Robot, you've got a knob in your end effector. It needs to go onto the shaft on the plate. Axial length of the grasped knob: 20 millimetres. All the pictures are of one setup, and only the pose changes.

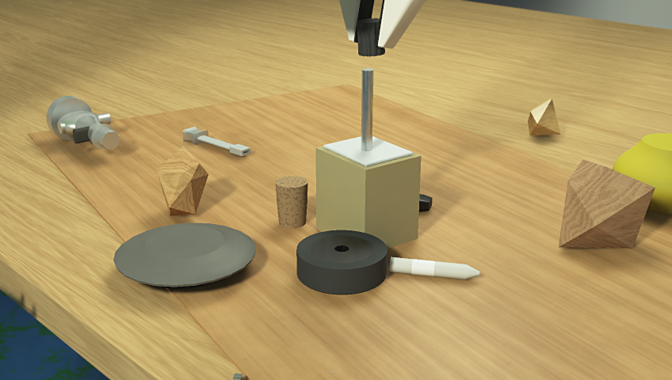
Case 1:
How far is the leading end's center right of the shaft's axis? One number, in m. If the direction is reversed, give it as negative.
0.0022
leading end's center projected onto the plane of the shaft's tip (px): (371, 70)

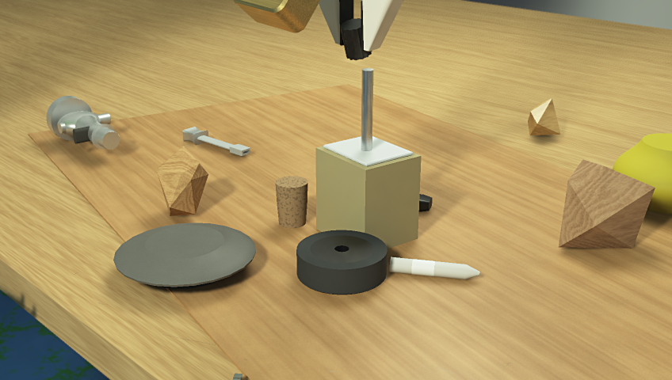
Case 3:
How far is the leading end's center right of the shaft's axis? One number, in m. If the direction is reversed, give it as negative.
-0.0054
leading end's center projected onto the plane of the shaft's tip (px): (358, 67)

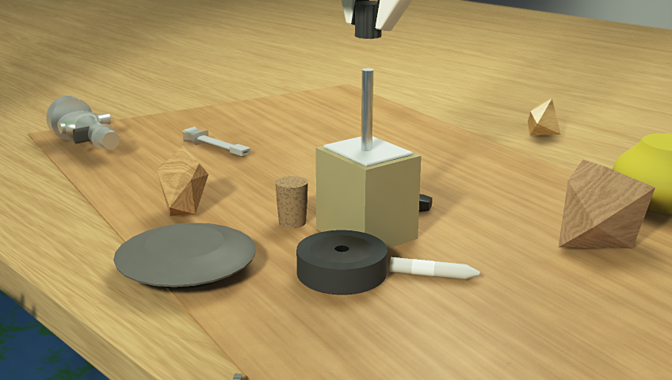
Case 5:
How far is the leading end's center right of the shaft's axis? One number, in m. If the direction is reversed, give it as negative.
-0.0001
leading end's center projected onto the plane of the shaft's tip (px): (367, 69)

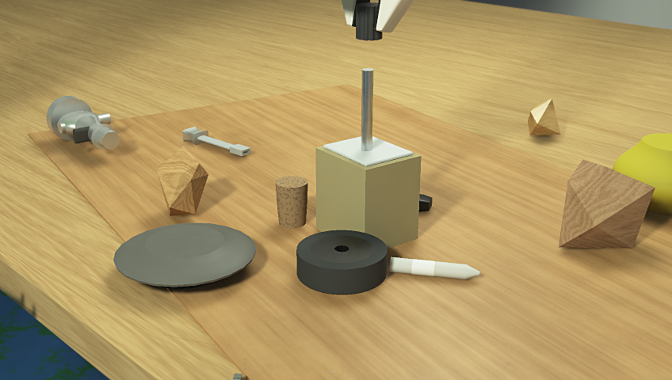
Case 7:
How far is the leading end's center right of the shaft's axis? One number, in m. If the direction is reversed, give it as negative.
0.0004
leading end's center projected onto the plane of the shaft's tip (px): (368, 68)

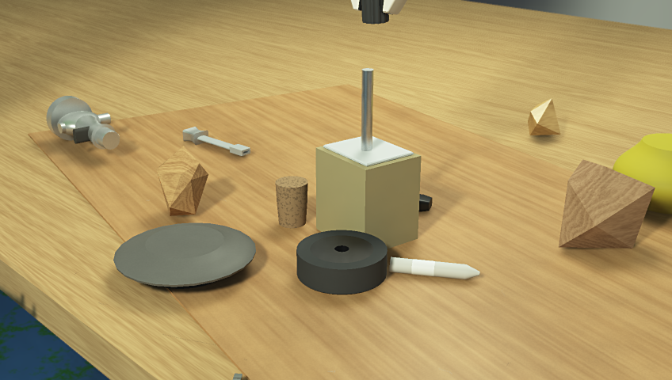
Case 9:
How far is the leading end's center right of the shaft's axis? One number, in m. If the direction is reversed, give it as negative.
0.0041
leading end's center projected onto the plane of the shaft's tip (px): (374, 68)

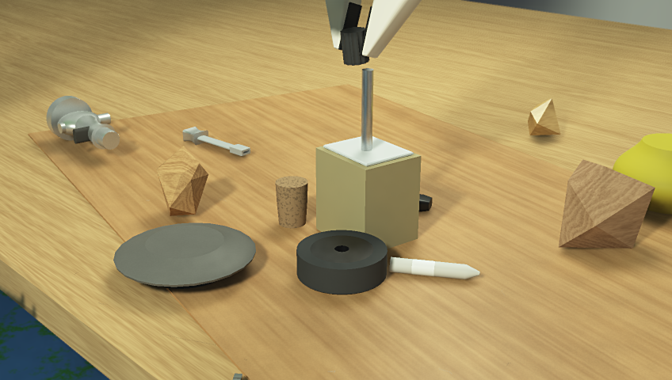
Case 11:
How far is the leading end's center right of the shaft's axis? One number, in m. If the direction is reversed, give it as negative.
-0.0068
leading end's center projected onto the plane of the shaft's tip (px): (356, 66)

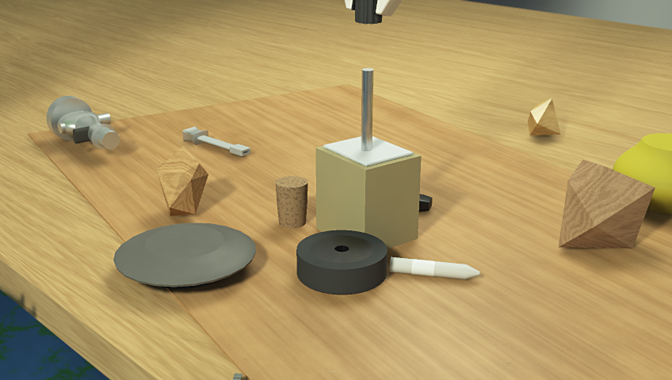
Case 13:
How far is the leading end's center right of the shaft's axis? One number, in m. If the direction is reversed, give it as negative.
0.0000
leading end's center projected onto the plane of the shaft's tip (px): (367, 69)

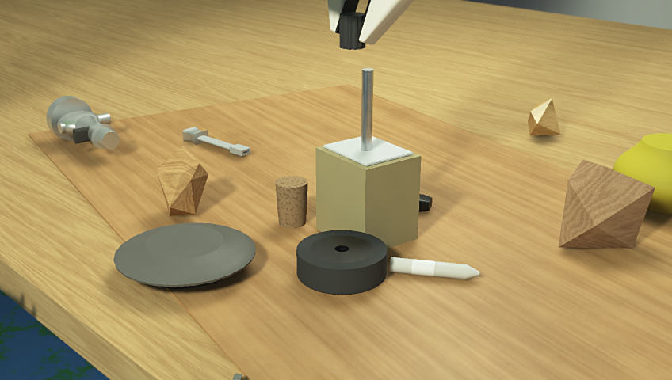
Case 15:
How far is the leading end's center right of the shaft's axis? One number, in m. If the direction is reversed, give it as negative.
-0.0093
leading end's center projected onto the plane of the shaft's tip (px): (352, 67)
